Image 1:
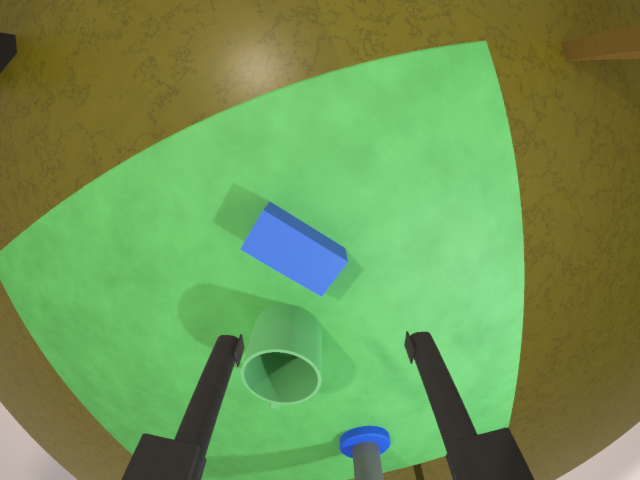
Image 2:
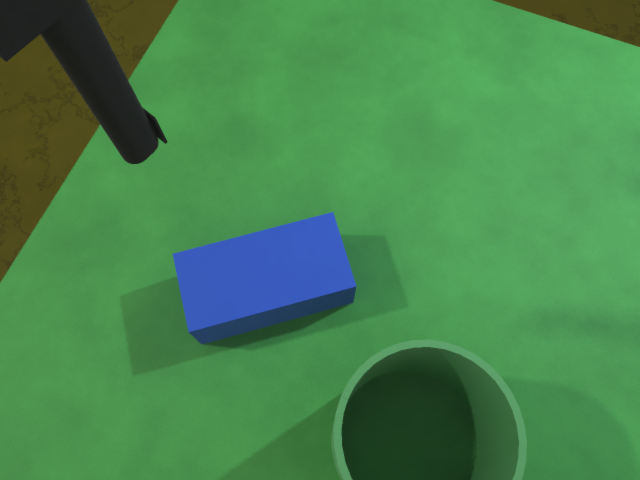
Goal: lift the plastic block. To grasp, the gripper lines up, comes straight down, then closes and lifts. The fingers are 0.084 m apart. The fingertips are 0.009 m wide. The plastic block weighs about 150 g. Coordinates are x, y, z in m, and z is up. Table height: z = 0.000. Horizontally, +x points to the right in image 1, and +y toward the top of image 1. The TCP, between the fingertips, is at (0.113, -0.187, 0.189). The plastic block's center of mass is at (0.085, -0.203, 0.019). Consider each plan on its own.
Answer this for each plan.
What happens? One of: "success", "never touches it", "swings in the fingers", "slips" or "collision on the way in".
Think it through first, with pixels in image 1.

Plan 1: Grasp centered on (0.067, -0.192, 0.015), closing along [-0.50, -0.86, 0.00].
Open fingertips: (260, 268) and (296, 202)
Their height above the table: 0.015 m
Way in: clear.
The fingers overlap it by 0.023 m from their tips.
Width at the pads: 0.047 m
Once gripped, the pads press on it head-on.
Weight: about 150 g
Center of mass: (295, 248), 0.022 m horizontally from the middle of where it's gripped
The pads can hold that.
Answer: success

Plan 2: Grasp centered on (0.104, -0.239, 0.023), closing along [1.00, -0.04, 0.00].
Open fingertips: (274, 280) and (353, 283)
Their height above the table: 0.023 m
Way in: clear.
The fingers overlap it by 0.014 m from their tips.
They meet a corner or a slope.
That's too steep for friction to hold.
Answer: slips

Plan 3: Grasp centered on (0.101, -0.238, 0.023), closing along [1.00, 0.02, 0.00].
Open fingertips: (271, 281) and (350, 280)
Their height above the table: 0.023 m
Way in: clear.
The fingers overlap it by 0.014 m from their tips.
They meet a corner or a slope.
That's too steep for friction to hold.
Answer: slips

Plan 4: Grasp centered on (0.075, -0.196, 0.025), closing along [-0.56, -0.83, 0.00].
Open fingertips: (264, 275) and (307, 211)
Their height above the table: 0.025 m
Way in: clear.
The fingers overlap it by 0.012 m from their tips.
Width at the pads: 0.047 m
Once gripped, the pads press on it head-on.
Weight: about 150 g
Center of mass: (295, 248), 0.012 m horizontally from the middle of where it's gripped
The pads can hold that.
Answer: success

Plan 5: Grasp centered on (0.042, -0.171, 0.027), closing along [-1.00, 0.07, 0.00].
Open fingertips: (210, 219) and (292, 224)
Their height above the table: 0.027 m
Way in: a finger hits the plastic block at (291, 232).
Answer: collision on the way in
